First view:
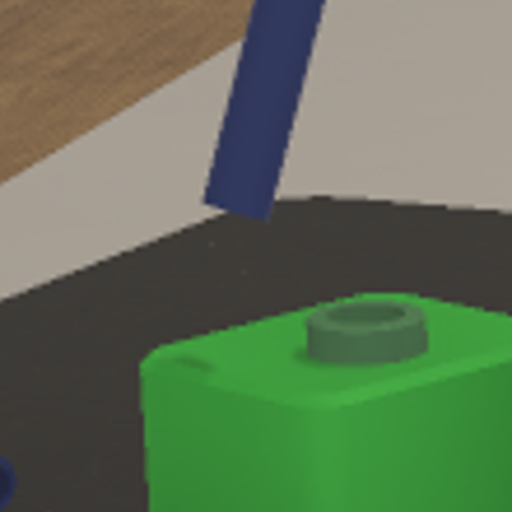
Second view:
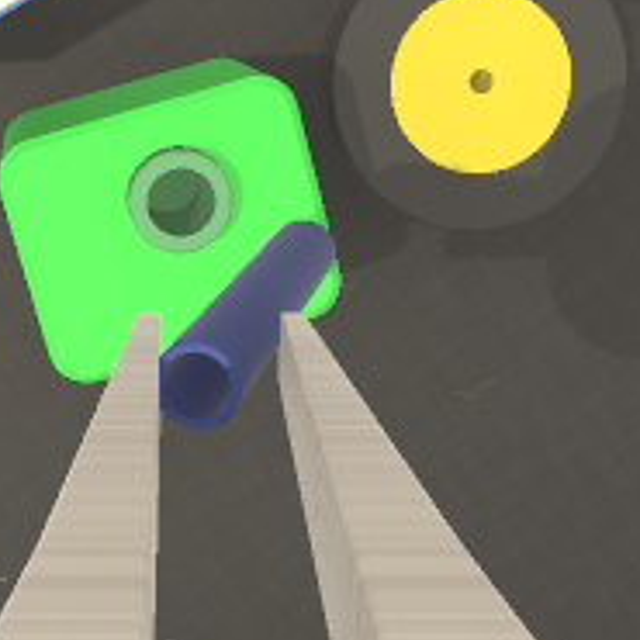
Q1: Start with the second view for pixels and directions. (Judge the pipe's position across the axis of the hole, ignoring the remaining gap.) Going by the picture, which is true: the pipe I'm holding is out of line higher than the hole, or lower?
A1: lower
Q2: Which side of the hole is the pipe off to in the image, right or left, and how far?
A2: Right, 15.3 mm
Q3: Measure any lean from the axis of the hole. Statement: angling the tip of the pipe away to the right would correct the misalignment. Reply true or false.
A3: false
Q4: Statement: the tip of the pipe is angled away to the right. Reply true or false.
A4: true
